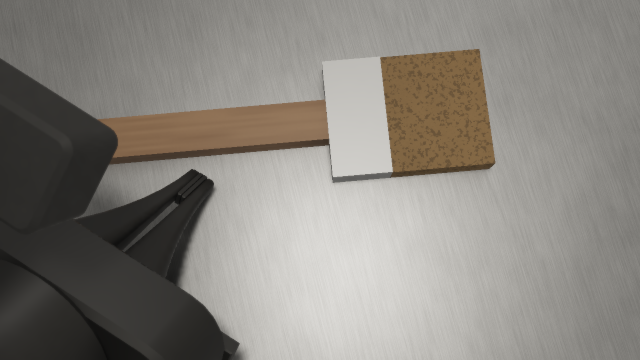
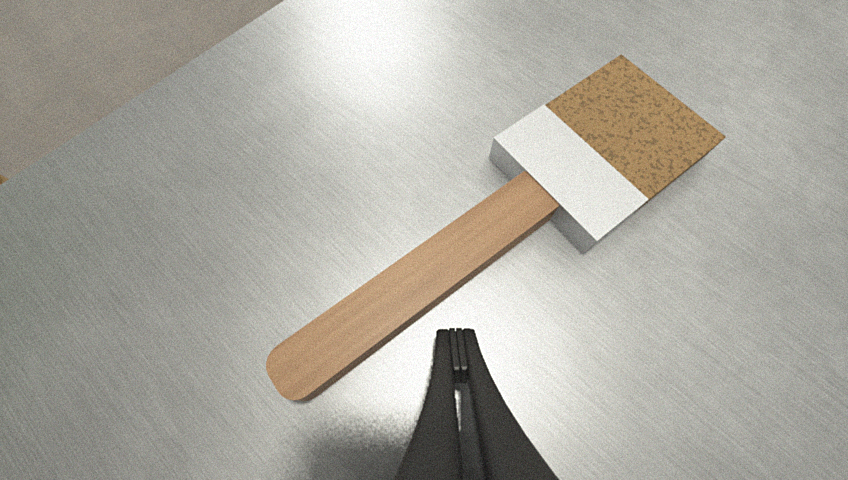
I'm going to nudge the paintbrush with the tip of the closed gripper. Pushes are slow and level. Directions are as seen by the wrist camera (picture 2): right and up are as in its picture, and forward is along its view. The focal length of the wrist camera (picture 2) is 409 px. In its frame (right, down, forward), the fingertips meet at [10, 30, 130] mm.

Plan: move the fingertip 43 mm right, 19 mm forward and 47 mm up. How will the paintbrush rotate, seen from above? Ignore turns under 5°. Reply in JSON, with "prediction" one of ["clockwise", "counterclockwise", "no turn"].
{"prediction": "no turn"}

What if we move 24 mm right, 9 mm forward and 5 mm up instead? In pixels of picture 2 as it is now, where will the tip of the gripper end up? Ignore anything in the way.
[523, 313]
